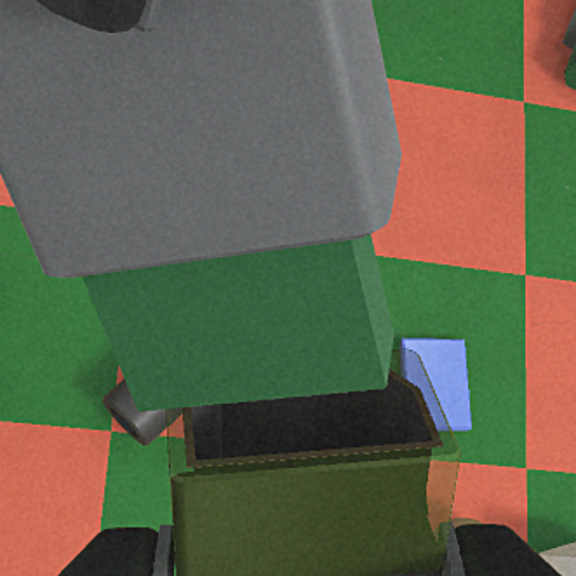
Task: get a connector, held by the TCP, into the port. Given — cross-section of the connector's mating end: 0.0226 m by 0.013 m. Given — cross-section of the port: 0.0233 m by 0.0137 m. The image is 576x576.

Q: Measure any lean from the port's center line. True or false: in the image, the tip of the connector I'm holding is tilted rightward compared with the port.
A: True

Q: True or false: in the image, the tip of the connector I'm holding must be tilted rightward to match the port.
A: False

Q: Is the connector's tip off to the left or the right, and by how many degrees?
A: The right, 15°

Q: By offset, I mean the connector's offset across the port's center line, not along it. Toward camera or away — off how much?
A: 6 mm toward the camera.

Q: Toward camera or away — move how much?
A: 6 mm away from the camera.

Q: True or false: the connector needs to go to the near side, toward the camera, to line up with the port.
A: False

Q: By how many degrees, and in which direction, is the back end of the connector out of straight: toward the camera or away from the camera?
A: 2°, away from the camera

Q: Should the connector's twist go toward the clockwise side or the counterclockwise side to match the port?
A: counterclockwise

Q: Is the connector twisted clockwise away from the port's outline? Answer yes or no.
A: Yes

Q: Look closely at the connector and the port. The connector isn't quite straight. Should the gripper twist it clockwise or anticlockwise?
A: anticlockwise

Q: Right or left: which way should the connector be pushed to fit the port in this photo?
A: It should be pushed to the right.

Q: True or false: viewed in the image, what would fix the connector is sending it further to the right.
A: True
